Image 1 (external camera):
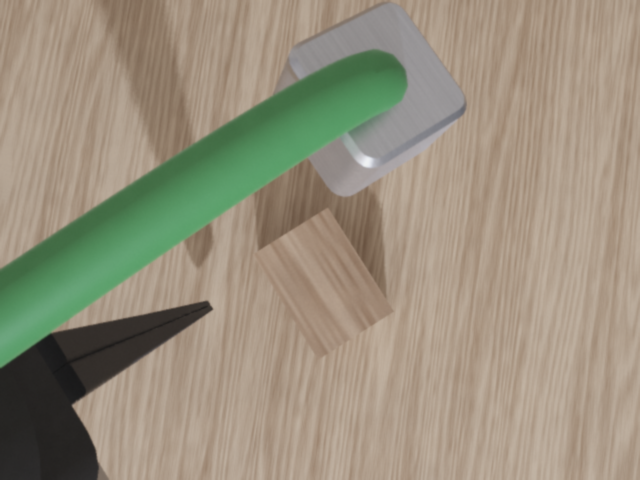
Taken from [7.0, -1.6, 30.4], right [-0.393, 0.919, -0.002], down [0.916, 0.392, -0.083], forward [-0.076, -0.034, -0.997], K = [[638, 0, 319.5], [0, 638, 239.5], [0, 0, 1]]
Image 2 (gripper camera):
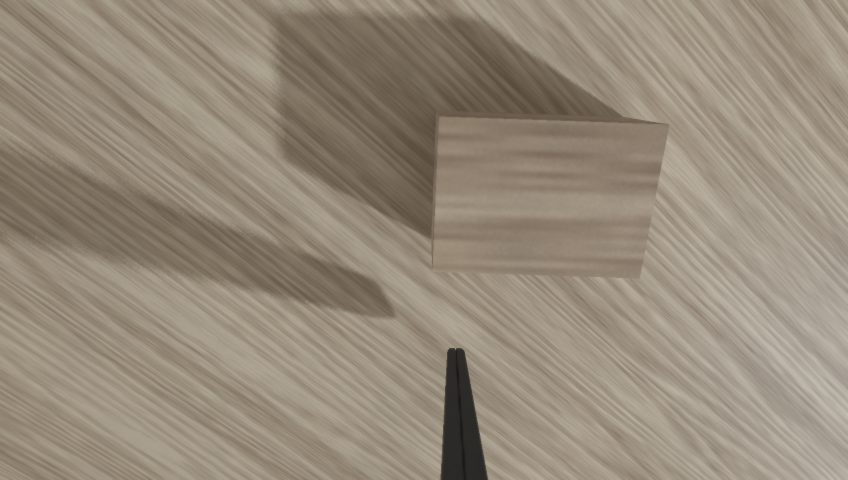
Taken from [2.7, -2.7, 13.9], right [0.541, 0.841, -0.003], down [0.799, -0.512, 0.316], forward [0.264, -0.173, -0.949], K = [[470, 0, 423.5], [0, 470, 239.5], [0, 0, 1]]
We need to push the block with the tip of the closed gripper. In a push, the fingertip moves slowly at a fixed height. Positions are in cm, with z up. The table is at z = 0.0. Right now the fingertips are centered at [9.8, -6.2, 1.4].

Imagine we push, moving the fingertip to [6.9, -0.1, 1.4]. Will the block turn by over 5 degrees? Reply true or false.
true
